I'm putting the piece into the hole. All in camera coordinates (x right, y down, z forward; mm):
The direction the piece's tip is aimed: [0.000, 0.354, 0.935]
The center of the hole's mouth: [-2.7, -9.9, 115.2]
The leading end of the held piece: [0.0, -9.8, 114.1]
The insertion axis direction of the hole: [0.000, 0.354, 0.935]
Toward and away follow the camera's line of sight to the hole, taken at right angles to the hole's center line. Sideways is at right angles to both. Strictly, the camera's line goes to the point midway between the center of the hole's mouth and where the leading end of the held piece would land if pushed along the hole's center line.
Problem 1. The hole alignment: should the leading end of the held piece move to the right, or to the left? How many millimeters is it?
Left, 3 mm
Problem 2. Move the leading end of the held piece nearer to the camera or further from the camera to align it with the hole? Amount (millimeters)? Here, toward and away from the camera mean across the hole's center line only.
Further, 1 mm
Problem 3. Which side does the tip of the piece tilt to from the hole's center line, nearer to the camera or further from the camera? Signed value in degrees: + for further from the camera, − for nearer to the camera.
0.0
